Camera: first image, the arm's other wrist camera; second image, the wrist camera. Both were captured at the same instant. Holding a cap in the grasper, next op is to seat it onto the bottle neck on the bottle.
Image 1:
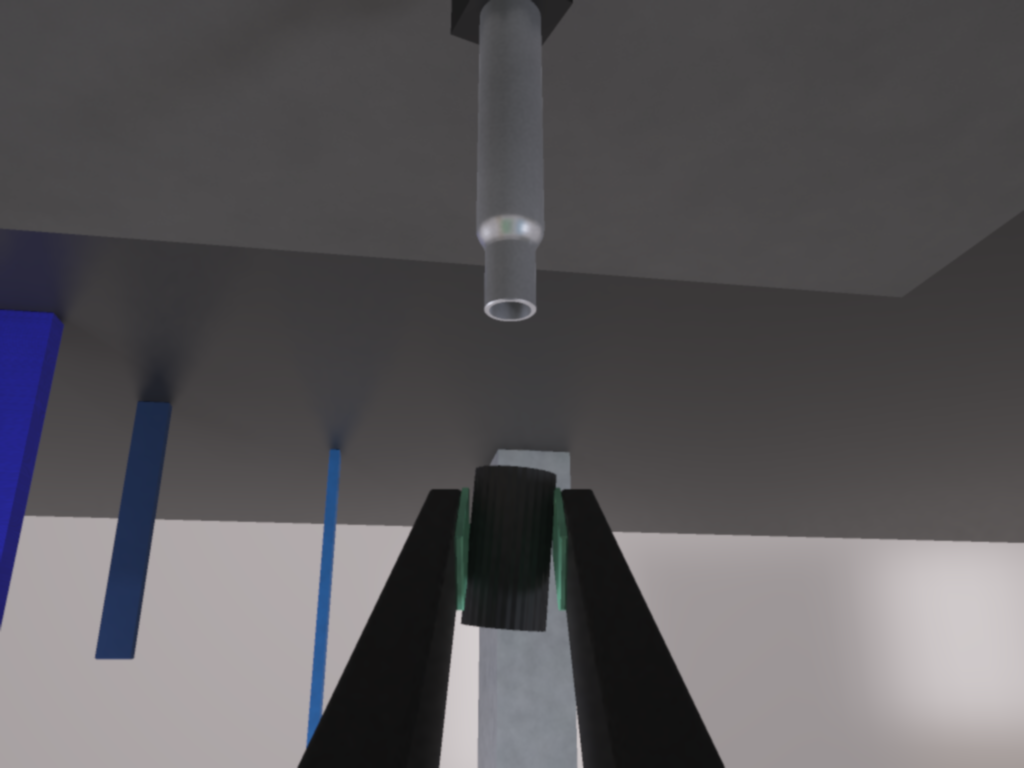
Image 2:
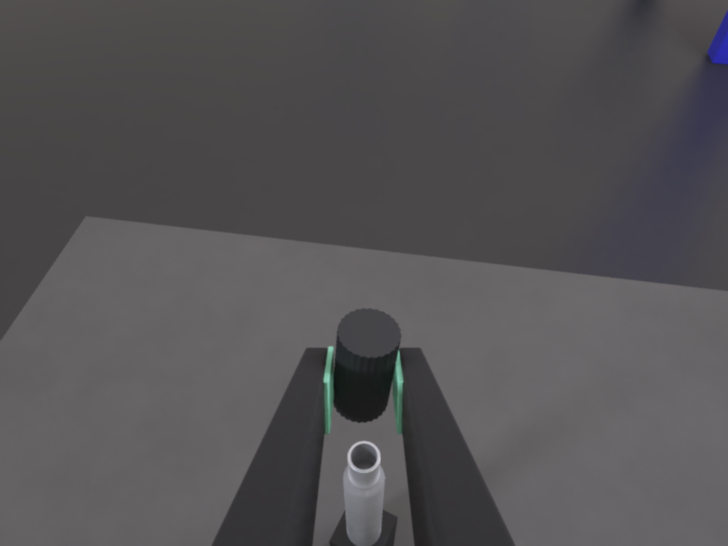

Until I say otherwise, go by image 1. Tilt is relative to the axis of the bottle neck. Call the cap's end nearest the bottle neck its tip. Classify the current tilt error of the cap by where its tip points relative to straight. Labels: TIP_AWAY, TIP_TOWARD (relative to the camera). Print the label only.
TIP_TOWARD
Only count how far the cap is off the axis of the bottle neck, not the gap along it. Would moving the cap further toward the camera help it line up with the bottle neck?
Yes
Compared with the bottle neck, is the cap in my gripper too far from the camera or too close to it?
It's too far from the camera.
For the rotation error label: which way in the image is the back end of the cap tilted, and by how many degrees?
Left, 5°
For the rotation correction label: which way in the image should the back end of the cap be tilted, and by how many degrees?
Right, 5°
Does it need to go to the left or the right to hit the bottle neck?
left
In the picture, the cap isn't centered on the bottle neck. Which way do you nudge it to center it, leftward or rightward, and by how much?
Leftward, 1.2 mm
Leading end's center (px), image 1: [516, 472]
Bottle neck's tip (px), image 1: [510, 310]
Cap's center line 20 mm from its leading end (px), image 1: [507, 571]
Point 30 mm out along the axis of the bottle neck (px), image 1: [510, 443]
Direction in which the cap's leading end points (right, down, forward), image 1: [0.08, -0.96, 0.25]
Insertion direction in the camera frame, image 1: [0.00, -0.94, 0.34]
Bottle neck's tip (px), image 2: [364, 456]
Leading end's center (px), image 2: [360, 398]
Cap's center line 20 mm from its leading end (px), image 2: [365, 357]
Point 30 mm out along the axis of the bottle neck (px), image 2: [364, 416]
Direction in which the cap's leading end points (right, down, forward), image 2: [-0.08, 0.71, 0.70]
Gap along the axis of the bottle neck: 35.2 mm
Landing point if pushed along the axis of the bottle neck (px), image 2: [360, 447]
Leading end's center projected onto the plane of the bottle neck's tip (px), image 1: [515, 317]
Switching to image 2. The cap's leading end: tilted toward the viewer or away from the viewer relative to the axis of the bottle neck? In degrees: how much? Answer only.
5° toward
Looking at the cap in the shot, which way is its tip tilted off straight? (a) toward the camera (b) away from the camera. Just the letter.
a
